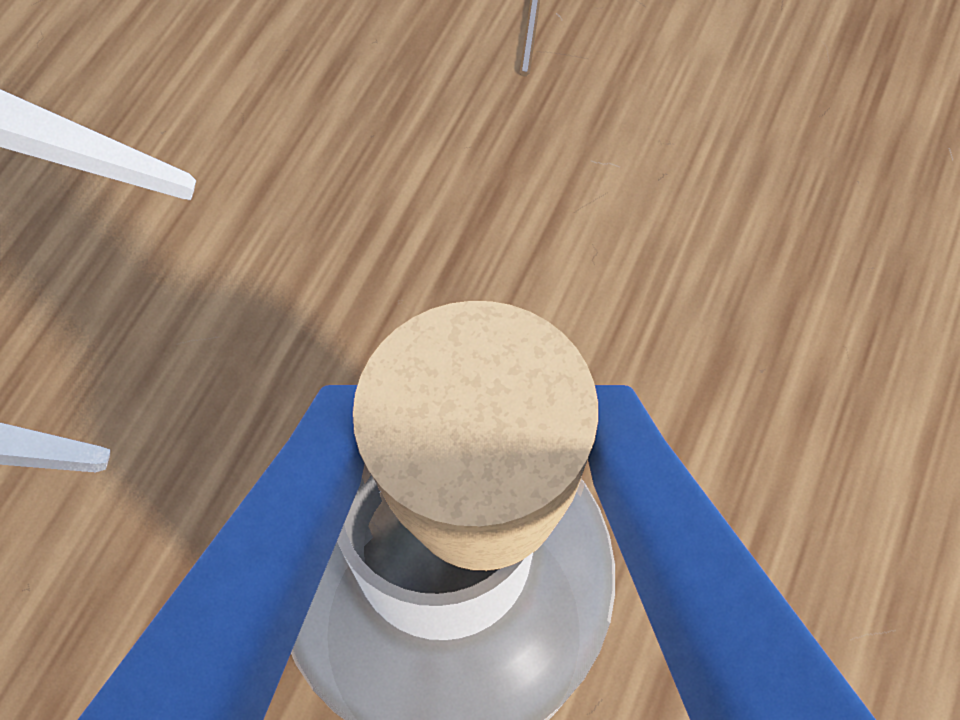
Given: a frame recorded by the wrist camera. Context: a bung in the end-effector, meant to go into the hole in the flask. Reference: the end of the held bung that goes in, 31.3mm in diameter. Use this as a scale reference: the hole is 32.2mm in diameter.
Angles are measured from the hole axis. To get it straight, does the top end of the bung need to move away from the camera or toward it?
Toward

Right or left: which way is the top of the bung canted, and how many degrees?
Left, 2 degrees

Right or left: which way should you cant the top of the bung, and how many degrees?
Right, 2 degrees
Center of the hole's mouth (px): (436, 498)
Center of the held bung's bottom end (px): (483, 492)
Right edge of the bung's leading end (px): (560, 487)
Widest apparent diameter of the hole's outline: 189 px
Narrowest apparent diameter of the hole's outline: 181 px
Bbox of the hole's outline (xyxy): [341, 410, 530, 593]
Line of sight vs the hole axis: 16 deg
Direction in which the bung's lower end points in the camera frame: [0.04, 0.44, 0.90]
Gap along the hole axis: 2.3 mm
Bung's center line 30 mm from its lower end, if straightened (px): (484, 432)
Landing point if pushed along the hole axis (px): (483, 496)
